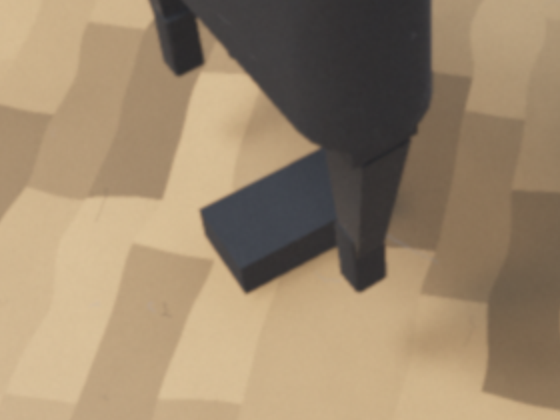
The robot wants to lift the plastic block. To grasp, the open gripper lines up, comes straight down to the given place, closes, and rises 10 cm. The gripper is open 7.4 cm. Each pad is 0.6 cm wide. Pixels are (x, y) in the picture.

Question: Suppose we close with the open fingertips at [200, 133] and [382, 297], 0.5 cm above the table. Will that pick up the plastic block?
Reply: Yes.
